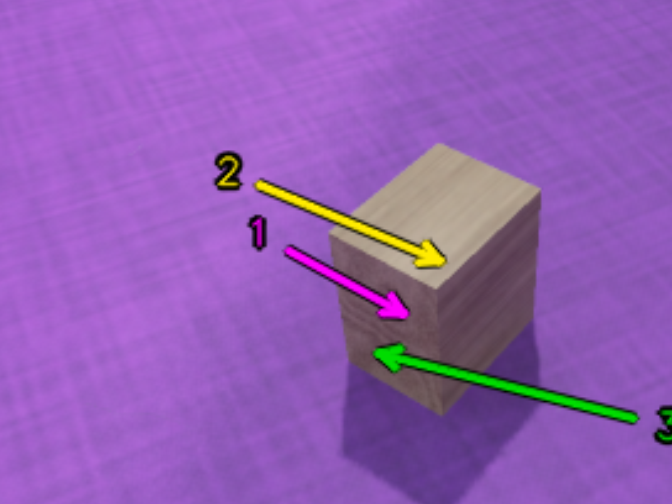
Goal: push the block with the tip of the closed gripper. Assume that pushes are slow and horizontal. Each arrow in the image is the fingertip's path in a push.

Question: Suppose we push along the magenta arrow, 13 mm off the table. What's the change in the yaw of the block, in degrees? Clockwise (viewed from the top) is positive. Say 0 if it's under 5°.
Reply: -33

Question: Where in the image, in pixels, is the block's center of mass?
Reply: (440, 279)

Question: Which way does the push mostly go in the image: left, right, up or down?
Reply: right

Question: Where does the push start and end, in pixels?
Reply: From (288, 250) to (403, 313)
